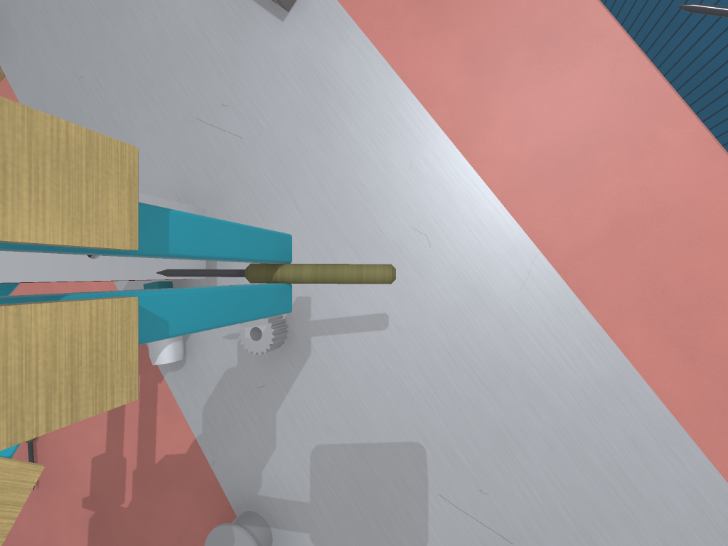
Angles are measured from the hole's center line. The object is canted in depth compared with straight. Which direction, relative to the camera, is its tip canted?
Toward the camera

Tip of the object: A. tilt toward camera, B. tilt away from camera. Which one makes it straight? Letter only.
B

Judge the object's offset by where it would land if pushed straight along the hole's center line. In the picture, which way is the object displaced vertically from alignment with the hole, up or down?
Down

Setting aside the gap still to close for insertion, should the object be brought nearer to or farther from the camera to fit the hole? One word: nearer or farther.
nearer

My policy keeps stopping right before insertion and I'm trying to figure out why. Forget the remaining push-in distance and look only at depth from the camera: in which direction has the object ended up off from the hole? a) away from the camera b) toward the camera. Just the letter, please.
a

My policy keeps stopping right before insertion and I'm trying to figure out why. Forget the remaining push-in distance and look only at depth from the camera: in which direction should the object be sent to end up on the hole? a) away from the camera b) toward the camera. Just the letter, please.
b
